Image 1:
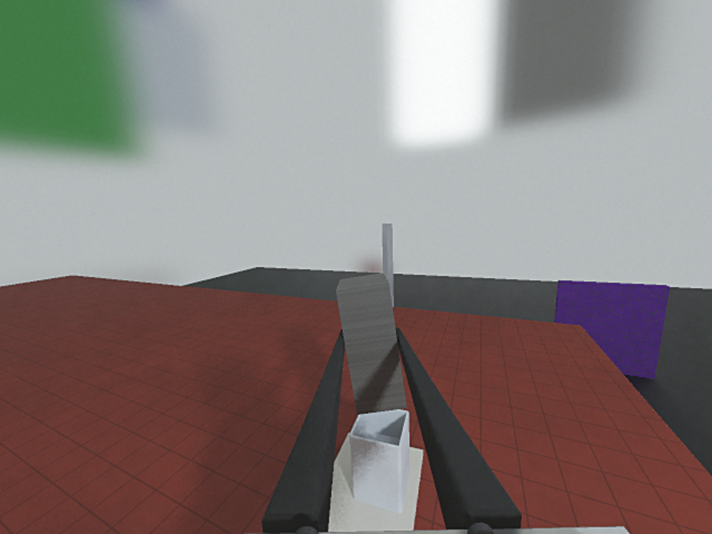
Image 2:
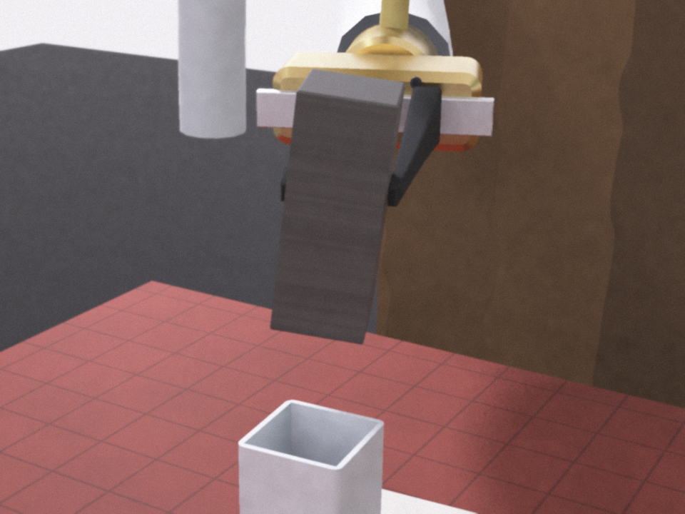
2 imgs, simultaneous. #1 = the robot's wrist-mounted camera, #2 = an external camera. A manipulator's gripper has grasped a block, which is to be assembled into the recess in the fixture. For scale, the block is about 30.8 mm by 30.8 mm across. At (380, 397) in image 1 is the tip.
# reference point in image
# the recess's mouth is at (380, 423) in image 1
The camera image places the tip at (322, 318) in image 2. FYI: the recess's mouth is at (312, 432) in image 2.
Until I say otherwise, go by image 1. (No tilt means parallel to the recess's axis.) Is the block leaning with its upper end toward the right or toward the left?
Its upper end is leaning toward the left.
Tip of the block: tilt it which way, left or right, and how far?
6.8° to the left
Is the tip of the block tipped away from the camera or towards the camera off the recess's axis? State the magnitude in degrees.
2.0° towards
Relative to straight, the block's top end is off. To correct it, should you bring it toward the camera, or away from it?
toward
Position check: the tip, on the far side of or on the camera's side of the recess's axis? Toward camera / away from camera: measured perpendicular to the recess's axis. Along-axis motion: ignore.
camera's side
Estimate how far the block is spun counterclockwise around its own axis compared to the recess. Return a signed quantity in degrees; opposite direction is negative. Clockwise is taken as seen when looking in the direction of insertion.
18.6
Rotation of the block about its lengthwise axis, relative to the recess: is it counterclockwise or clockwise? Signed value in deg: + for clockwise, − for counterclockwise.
-18.6
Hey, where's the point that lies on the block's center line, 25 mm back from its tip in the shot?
(374, 362)
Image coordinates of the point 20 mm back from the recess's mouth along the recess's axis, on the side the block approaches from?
(380, 399)
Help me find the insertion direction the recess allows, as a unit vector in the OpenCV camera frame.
[0.04, 0.98, 0.18]
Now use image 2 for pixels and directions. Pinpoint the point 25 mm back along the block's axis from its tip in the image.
(331, 249)
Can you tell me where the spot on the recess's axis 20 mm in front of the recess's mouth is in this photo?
(312, 378)
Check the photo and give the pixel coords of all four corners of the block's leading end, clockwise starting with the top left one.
(286, 293), (370, 307), (361, 344), (271, 329)
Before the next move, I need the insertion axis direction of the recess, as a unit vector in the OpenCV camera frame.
[-0.01, 0.94, 0.34]
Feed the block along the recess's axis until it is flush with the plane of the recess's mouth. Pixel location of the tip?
(321, 409)
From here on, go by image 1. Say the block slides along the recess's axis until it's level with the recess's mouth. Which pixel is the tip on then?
(381, 441)
